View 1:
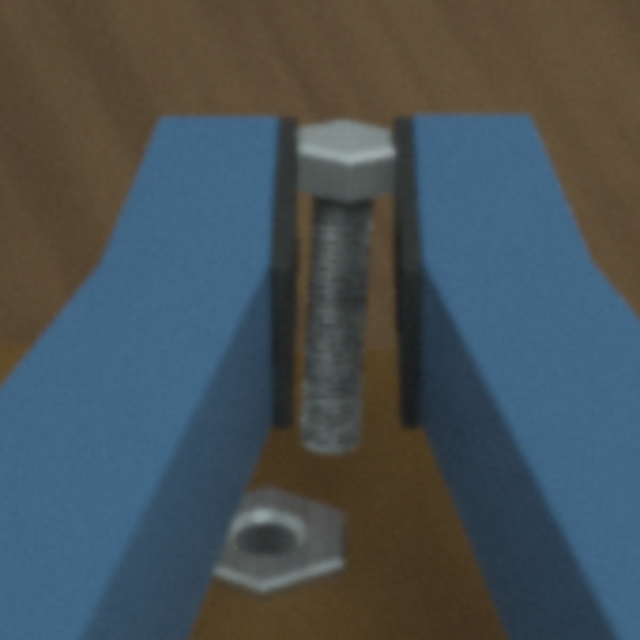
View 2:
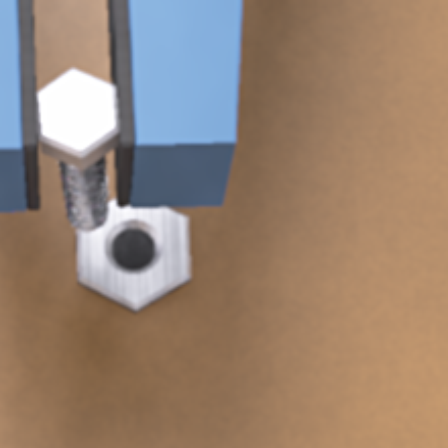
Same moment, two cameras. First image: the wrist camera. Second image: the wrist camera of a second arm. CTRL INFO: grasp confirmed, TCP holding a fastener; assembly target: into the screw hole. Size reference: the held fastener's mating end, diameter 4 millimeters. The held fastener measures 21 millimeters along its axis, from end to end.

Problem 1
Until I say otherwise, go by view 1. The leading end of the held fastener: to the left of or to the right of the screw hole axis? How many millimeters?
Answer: 4 mm right

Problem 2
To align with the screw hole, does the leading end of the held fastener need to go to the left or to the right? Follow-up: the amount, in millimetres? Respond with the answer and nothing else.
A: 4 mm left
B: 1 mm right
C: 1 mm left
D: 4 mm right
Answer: A

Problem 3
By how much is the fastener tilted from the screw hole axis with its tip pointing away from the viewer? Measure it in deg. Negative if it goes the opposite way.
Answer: -3

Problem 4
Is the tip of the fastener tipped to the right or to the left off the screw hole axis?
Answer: Left

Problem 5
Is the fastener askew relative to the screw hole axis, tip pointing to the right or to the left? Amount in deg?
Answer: 2° left

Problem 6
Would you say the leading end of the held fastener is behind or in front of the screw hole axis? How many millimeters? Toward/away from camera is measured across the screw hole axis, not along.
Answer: 0 mm
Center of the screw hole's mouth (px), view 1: (266, 532)
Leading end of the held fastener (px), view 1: (330, 441)
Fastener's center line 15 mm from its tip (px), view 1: (341, 231)
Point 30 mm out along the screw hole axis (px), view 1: (266, 124)
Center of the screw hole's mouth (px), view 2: (133, 246)
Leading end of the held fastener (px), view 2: (88, 211)
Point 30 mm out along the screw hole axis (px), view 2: (142, 88)
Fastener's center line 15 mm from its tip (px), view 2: (80, 144)
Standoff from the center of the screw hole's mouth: 7 mm
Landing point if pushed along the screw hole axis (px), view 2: (88, 244)
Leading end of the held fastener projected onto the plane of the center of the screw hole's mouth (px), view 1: (329, 536)
